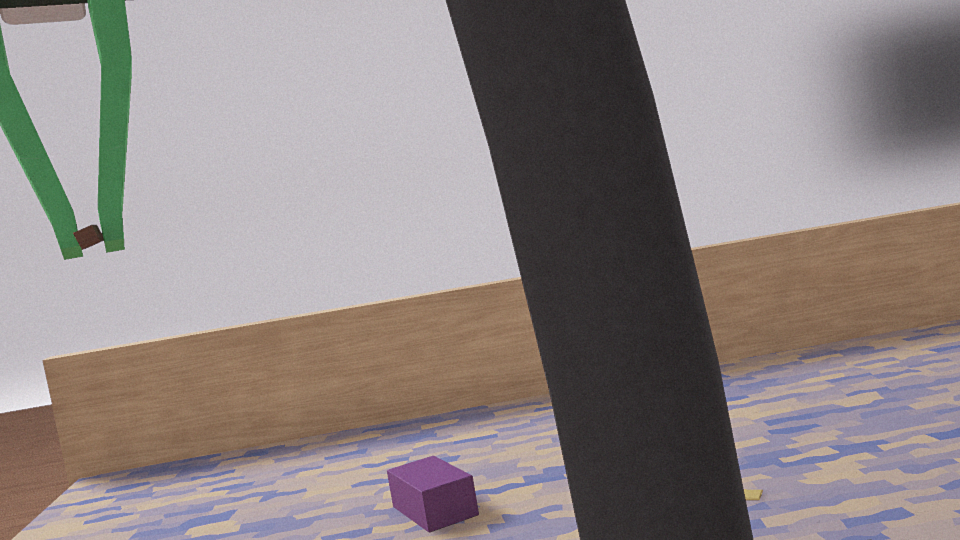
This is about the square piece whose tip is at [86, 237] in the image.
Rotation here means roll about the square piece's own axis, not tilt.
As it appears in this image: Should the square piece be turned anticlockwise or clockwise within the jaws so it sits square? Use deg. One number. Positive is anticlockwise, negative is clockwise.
-16
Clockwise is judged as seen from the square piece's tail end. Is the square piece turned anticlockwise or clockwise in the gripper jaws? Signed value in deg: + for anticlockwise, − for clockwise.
-16
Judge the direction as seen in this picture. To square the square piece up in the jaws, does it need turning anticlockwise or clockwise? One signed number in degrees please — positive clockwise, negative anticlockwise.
16
